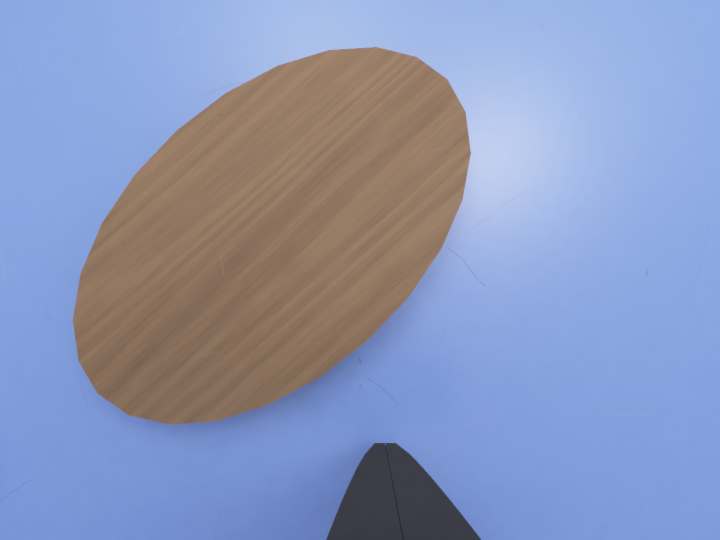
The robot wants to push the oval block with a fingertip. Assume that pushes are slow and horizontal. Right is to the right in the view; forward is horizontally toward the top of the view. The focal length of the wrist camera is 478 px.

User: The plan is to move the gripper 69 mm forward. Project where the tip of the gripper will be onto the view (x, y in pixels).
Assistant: [386, 254]

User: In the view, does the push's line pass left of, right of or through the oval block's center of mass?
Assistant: Right of it

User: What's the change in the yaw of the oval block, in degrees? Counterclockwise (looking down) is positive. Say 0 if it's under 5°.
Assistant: 20

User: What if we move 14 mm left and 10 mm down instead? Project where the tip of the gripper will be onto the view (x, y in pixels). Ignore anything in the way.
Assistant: [343, 453]

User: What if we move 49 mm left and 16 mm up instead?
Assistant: [221, 490]

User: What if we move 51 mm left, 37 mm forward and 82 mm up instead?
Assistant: [90, 449]
